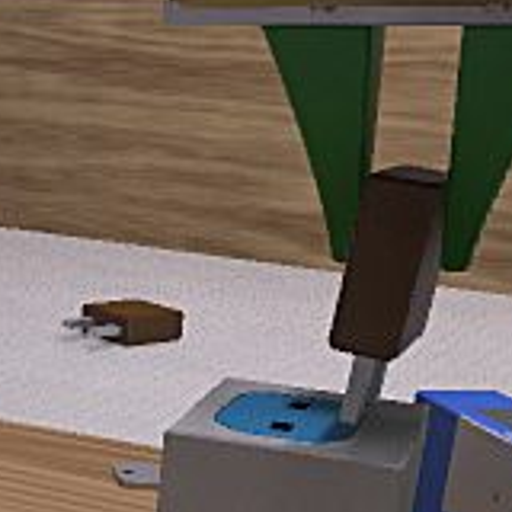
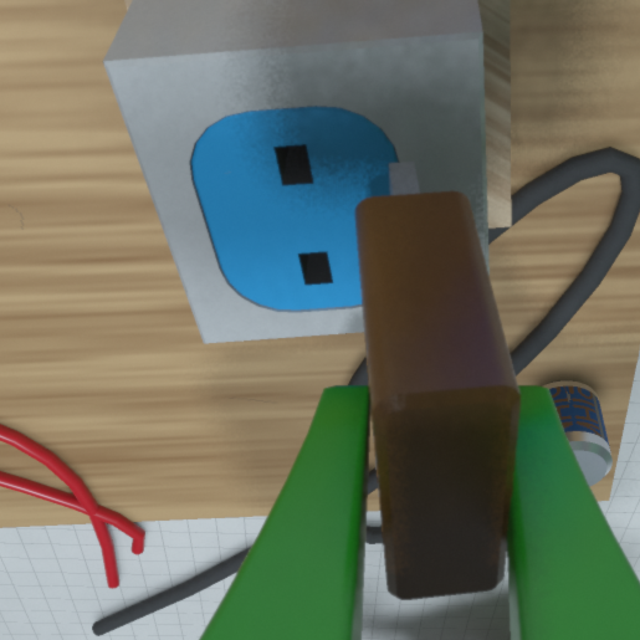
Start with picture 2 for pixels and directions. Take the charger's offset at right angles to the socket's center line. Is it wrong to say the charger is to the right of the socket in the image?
No

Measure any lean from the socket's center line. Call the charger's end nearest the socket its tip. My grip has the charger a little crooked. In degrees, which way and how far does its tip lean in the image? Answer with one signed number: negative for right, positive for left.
5°

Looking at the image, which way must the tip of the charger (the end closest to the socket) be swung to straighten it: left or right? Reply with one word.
right

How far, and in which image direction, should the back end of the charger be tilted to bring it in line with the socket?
5° to the left

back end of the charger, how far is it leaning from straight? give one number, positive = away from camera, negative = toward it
-2°

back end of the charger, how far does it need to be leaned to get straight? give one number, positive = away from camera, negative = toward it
+2°

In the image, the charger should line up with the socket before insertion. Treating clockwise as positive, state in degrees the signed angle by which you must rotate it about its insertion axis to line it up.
-4°
